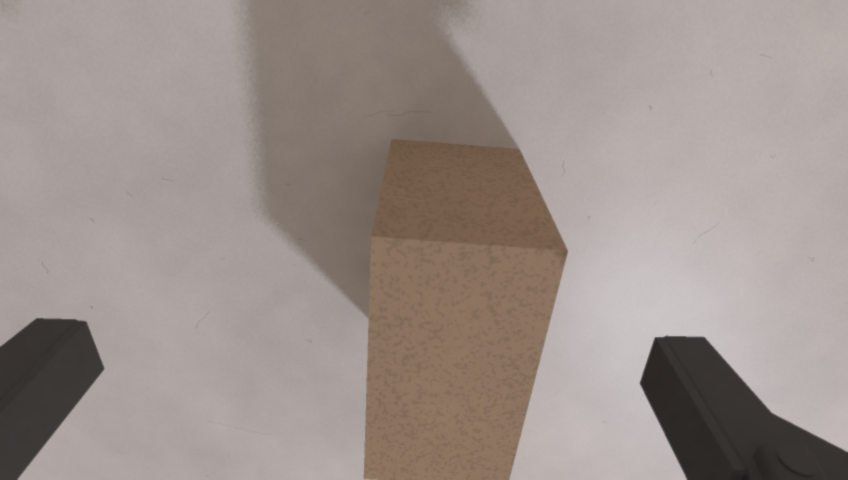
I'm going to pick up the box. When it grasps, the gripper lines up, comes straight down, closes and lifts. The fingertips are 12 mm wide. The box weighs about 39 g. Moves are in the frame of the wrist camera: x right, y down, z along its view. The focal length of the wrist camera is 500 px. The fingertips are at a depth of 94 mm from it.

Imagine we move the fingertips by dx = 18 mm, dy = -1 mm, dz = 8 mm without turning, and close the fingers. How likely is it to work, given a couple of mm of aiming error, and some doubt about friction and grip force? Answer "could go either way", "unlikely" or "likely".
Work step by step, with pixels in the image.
Open fingertips: (208, 333) and (716, 347)
Their height above the table: 61 mm
Way in: clear.
Between the pads: nothing. They close 3 mm short of it.
Answer: unlikely
